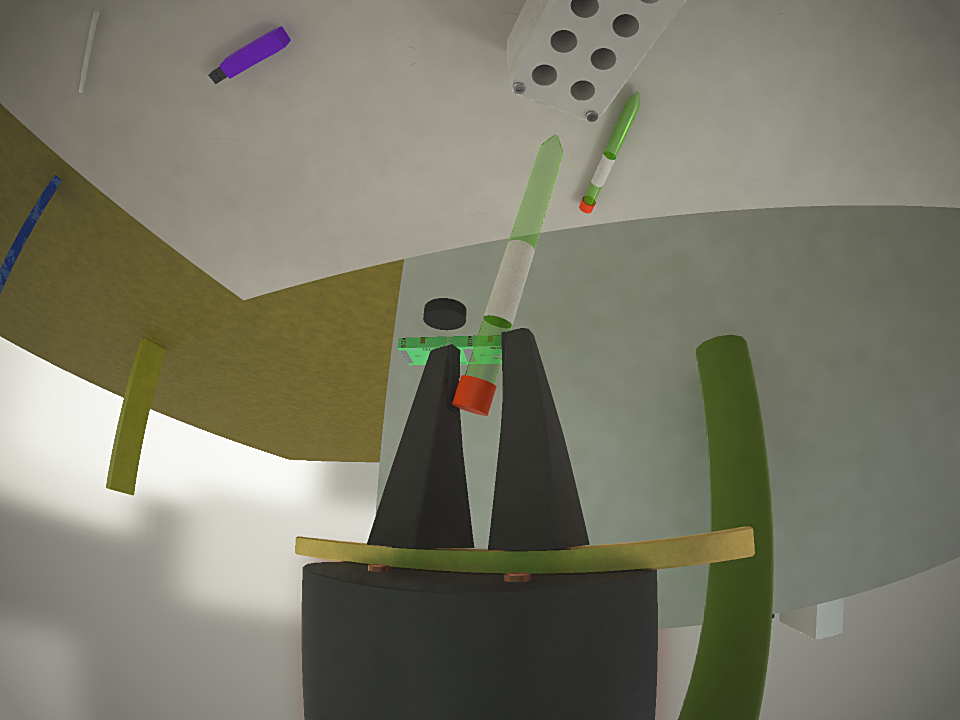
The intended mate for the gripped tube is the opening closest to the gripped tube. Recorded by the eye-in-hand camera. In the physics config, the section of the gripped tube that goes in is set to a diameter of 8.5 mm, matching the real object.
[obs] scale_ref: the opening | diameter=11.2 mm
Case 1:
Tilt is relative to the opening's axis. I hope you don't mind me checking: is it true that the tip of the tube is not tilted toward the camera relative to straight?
No

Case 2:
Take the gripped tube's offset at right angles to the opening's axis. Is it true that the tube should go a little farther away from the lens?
No

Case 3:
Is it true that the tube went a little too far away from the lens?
Yes

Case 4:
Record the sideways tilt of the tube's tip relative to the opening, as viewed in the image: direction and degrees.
Right, 17°

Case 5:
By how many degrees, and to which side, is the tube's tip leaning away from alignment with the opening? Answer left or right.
17 degrees, right
